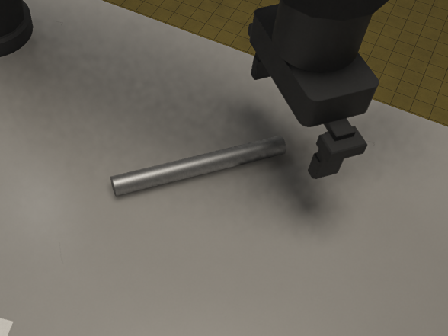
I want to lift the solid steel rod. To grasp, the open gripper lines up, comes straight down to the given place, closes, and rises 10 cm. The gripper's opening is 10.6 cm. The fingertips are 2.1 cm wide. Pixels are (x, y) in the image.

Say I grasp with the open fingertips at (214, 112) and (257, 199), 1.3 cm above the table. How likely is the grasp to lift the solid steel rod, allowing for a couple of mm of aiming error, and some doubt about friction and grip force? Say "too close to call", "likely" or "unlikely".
too close to call
